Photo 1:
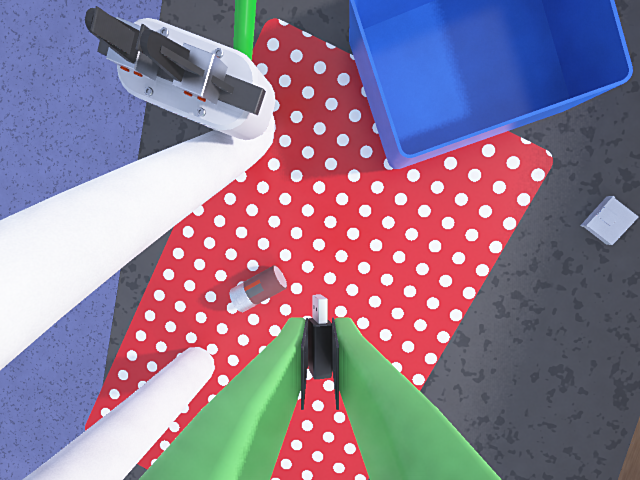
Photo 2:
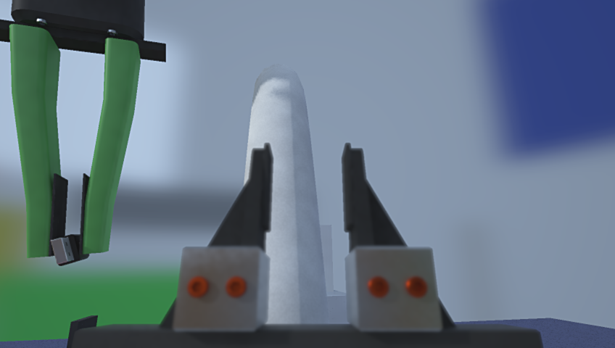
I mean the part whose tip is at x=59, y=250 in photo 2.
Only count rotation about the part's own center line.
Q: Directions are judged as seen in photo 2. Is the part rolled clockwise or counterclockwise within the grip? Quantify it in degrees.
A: counterclockwise, 15 degrees
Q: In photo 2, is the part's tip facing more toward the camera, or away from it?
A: toward
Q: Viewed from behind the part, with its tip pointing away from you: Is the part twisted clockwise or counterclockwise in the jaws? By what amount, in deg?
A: clockwise, 15 degrees
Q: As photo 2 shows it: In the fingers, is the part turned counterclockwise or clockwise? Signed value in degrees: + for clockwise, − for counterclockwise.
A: -15
